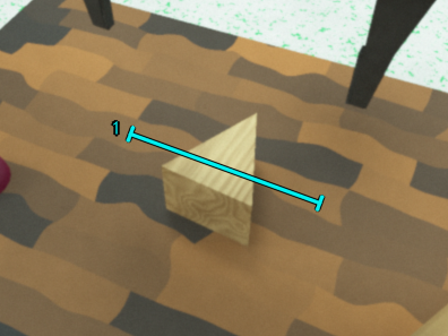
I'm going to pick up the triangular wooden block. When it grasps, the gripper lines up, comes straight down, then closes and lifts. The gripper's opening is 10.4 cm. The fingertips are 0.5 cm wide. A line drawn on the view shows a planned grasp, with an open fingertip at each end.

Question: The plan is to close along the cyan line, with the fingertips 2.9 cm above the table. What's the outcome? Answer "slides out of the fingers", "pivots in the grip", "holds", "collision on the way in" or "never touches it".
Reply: holds
